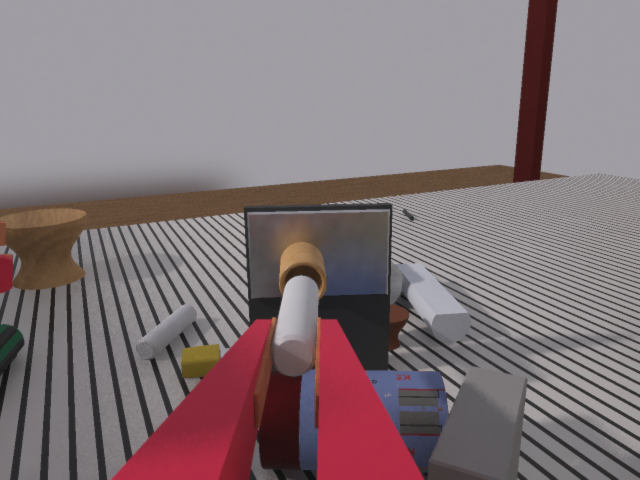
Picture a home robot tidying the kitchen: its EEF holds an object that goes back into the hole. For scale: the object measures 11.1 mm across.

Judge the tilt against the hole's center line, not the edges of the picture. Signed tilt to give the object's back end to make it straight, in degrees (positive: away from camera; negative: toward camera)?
+2°
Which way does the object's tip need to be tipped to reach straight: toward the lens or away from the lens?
Toward the lens, by 2°.
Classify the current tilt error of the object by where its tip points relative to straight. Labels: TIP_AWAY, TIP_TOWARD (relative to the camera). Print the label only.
TIP_AWAY
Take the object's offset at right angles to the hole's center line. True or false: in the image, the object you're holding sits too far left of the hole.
True
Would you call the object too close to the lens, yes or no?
Yes
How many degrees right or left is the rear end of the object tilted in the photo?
4° left.
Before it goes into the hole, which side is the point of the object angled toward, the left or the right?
It's angled toward the right.
